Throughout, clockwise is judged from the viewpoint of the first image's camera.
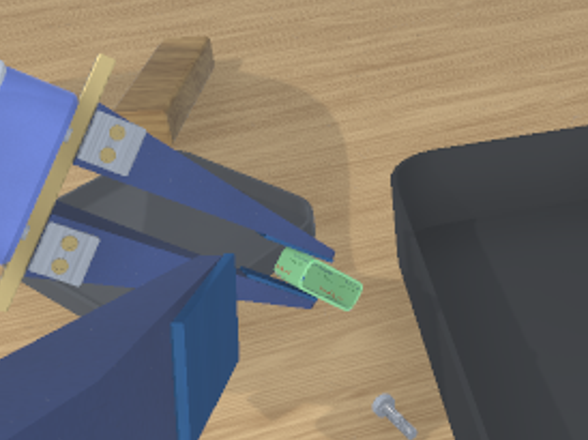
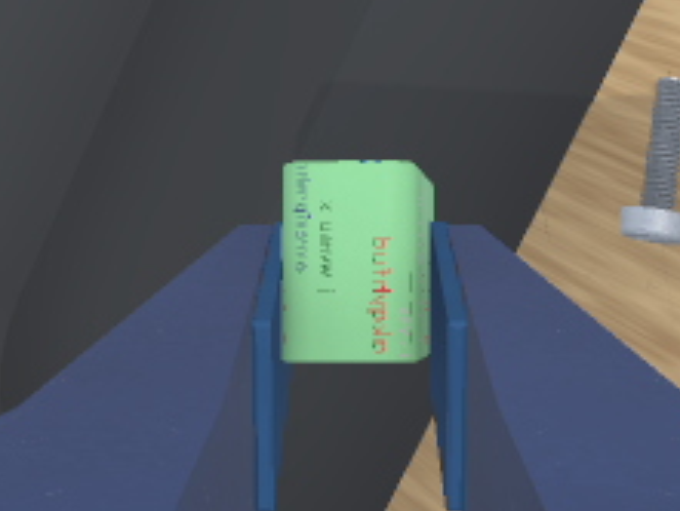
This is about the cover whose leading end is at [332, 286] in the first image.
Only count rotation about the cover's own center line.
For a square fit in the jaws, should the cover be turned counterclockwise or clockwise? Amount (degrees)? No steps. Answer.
Counterclockwise, 7.3 degrees
